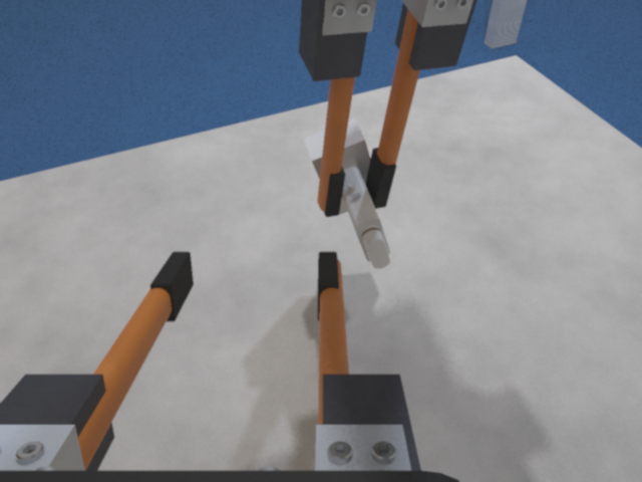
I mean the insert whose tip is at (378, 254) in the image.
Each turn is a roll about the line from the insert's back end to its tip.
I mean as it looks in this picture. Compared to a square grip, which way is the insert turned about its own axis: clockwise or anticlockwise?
Anticlockwise
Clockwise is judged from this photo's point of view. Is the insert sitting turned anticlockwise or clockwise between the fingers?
Anticlockwise
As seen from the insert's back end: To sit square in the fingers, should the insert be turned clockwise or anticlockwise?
Anticlockwise
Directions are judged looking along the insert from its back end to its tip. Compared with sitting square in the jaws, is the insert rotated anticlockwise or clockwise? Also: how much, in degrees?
21° clockwise
